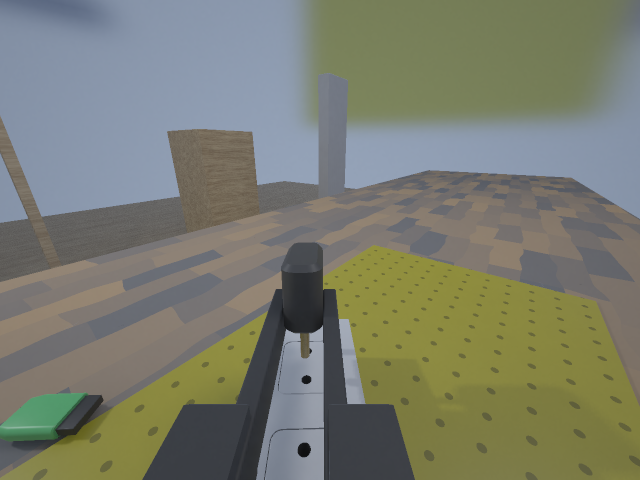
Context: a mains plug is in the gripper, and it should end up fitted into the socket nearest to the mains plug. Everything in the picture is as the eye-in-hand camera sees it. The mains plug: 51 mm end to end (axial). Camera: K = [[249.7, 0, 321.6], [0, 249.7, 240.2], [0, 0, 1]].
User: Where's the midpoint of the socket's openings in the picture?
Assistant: [307, 364]
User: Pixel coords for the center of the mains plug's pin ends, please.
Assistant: [306, 343]
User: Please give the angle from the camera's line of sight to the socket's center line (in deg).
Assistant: 43
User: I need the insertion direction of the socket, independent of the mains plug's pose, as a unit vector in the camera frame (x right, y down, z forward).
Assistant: [0.00, 0.94, 0.35]
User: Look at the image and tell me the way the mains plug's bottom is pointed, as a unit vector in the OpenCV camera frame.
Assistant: [0.01, 0.96, 0.27]
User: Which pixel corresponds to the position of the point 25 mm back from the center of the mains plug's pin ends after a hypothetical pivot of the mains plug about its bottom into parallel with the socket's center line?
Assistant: [305, 303]
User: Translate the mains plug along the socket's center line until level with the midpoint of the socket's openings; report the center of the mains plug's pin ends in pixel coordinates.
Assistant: [307, 363]
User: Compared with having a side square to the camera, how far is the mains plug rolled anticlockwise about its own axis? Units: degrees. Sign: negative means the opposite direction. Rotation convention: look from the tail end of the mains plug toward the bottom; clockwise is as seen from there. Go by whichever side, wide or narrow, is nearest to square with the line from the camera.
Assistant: -5
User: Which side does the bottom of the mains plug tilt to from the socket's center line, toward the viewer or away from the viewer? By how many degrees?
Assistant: 5 deg toward
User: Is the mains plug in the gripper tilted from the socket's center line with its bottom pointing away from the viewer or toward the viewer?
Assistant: toward
